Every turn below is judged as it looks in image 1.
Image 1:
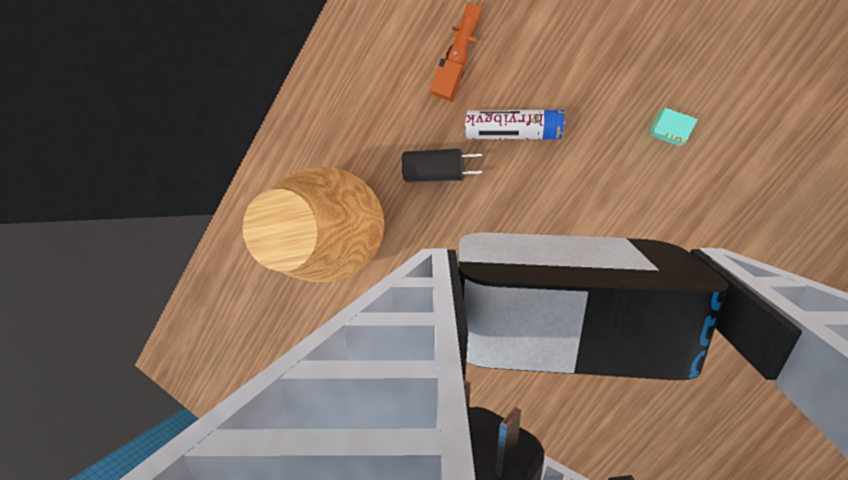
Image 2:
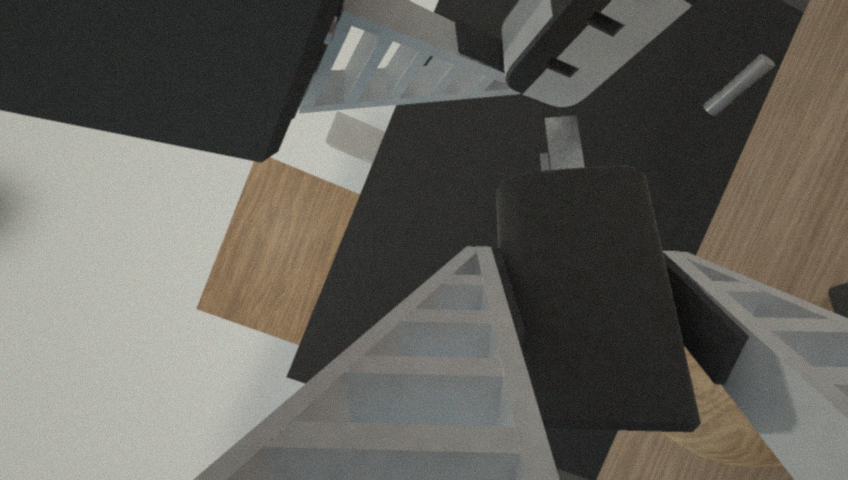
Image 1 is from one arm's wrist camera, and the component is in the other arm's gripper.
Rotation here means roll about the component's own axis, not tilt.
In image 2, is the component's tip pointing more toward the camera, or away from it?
away
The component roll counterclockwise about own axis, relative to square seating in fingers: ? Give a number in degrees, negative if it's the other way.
-10.4
